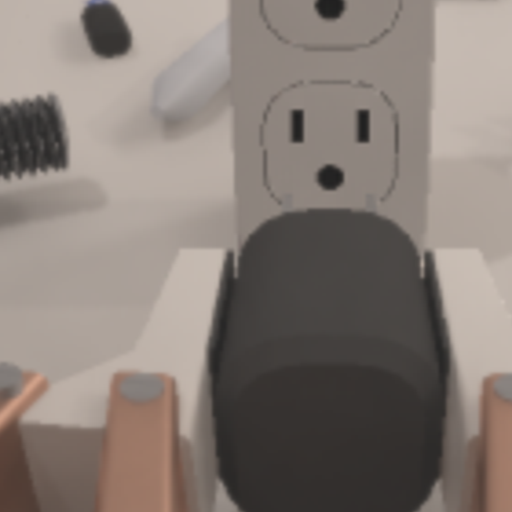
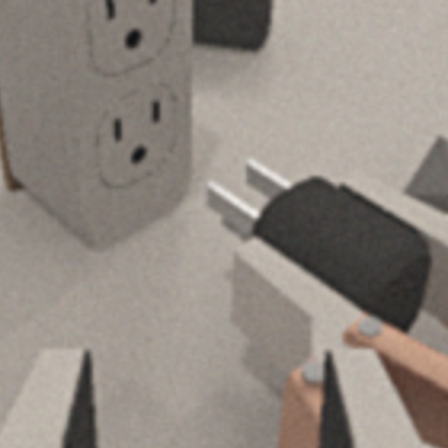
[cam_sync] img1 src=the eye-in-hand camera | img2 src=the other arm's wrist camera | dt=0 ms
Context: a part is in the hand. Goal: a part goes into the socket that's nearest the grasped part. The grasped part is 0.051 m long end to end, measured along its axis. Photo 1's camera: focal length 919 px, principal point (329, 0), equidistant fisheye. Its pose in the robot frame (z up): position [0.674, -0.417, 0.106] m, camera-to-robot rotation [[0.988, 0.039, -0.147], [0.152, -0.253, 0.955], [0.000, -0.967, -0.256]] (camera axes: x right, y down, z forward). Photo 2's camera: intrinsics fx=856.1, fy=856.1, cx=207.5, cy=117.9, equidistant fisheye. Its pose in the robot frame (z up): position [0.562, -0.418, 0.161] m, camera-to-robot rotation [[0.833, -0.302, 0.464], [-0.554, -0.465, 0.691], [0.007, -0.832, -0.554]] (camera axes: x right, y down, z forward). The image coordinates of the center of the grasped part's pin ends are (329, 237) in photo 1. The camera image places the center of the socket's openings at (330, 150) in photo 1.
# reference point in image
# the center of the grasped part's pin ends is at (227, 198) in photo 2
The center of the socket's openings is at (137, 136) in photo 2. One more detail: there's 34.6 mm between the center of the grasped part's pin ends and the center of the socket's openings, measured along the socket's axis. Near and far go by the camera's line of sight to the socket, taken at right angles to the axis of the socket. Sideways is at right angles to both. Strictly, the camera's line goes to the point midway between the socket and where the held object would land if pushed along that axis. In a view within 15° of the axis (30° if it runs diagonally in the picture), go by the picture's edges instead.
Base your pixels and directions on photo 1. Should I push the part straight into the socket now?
Yes. It's lined up and straight, so slide it straight in.
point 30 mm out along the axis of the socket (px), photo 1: (330, 224)
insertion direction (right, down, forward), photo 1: [0.00, -0.26, 0.97]
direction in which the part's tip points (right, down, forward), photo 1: [0.00, -0.26, 0.97]
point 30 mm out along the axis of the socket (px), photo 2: (215, 189)
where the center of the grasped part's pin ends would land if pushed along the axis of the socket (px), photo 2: (137, 136)
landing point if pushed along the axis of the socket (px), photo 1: (329, 150)
